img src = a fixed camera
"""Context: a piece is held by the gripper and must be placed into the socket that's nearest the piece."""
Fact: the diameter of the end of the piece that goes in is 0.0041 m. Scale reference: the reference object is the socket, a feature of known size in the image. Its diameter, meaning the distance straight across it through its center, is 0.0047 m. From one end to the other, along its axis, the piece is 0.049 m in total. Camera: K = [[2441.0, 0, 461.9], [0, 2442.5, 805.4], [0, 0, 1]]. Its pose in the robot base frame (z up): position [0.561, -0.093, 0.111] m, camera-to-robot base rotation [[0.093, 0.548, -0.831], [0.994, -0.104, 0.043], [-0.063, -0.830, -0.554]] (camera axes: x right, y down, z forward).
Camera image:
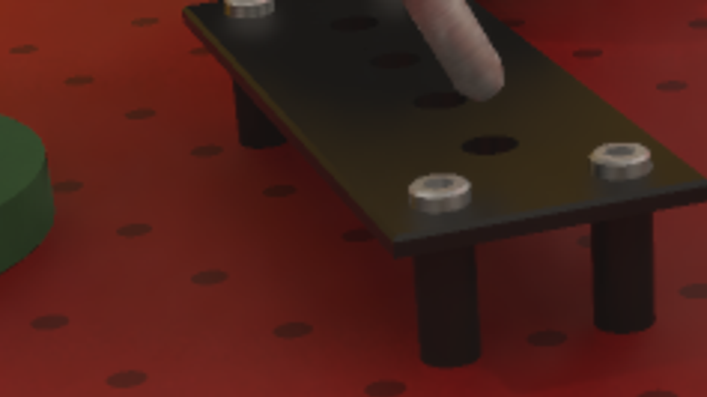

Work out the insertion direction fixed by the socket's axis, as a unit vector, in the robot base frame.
[0.00, 0.00, -1.00]

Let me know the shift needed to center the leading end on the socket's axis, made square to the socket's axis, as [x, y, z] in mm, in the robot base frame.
[-1.2, -0.1, 0.0]

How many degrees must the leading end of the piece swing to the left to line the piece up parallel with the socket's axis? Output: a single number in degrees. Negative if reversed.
+27

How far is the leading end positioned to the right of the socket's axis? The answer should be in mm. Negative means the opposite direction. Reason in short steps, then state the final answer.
Leading end at [488, 91], socket at [489, 145]
Gap along the axis ≈ 4.7 mm
Pushed straight in, it lands at [492, 149]
Its miss has a component of 2.4 px to the right
Scale that way ≈ 12.46 px/mm
Offset = 2.4 / 12.46 = 0.2 mm
So: +0.2

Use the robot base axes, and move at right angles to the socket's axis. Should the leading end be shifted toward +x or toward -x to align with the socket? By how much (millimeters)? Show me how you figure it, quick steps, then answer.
Move to the right ≈ -0.2 mm, along [0.08, 1.00, 0.00]
Move further from the camera ≈ 1.2 mm, along [-1.00, 0.08, 0.00]
x: -0.2 × 0.08 + 1.2 × -1.0 = -1.2 mm
So: 1.2 mm -x

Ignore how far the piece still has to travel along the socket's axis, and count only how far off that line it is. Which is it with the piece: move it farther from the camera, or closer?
Move it farther from the camera, 1.2 mm.

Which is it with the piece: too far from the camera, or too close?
Too close to the camera, 1.2 mm.

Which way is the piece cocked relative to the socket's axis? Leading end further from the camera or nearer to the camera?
further
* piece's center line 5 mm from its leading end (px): [456, 39]
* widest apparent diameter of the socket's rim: 58 px
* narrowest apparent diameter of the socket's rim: 19 px
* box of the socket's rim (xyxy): [460, 135, 518, 154]
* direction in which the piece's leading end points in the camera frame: [0.51, 0.65, 0.56]
